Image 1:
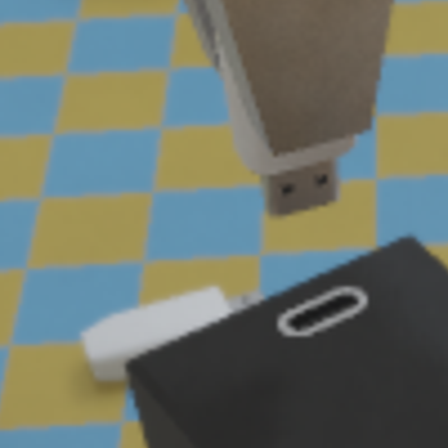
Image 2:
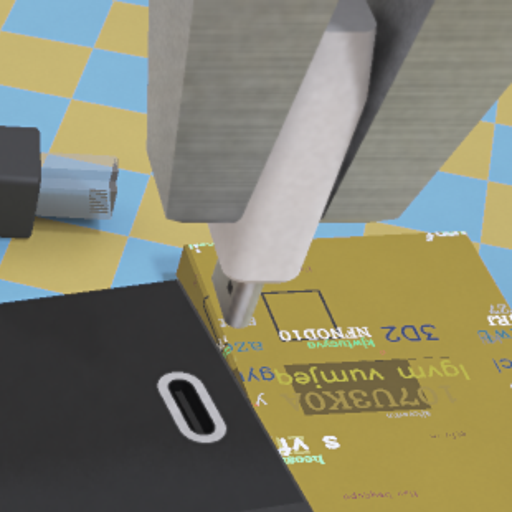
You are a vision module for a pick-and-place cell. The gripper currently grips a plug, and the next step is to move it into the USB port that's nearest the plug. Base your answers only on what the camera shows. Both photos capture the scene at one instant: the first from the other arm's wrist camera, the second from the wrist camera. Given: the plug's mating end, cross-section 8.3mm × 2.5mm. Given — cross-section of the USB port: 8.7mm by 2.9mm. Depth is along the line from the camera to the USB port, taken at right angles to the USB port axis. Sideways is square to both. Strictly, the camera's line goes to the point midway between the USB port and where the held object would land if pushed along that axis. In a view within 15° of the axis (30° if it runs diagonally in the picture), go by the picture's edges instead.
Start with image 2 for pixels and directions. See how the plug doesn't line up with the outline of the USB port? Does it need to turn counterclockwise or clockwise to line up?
counterclockwise
